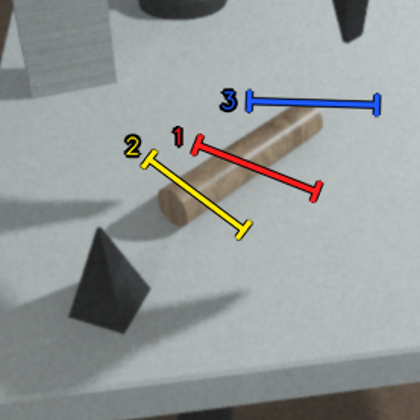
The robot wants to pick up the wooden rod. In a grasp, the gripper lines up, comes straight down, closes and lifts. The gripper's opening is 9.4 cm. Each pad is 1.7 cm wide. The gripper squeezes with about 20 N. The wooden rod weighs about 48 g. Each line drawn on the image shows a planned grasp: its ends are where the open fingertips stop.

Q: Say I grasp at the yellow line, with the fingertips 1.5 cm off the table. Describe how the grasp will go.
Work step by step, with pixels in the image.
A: Open fingertips: (149, 159) and (243, 229)
Way in: clear.
The fingers overlap it by 1.2 cm from their tips.
Width at the pads: 2.8 cm
Once gripped, the pads press on it about 10° from head-on.
Weight: about 48 g
Center of mass: (245, 158), 5.0 cm horizontally from the middle of where it's gripped
The pads can hold that.
Answer: It's held firmly, and lifts cleanly.
